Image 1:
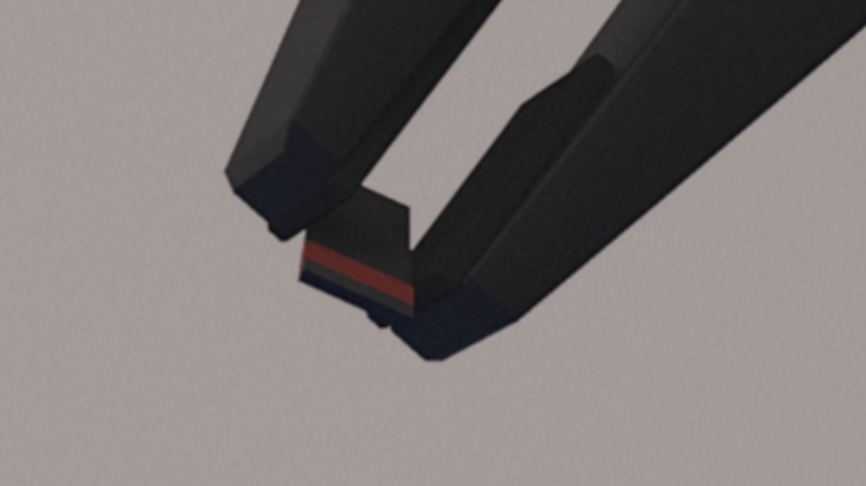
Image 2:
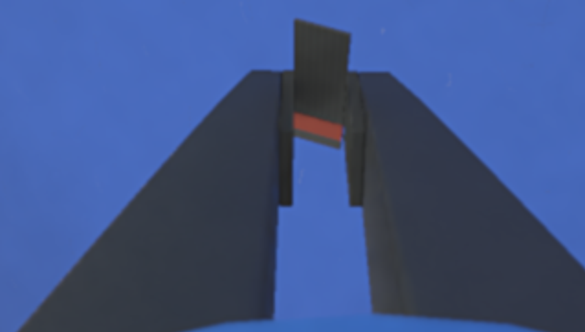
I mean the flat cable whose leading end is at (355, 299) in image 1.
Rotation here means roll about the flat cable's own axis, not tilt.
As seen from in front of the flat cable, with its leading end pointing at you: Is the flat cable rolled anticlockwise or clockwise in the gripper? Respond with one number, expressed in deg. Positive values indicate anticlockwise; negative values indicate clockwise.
17.3

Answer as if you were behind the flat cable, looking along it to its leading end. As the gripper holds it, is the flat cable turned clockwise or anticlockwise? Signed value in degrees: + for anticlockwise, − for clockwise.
-17.3
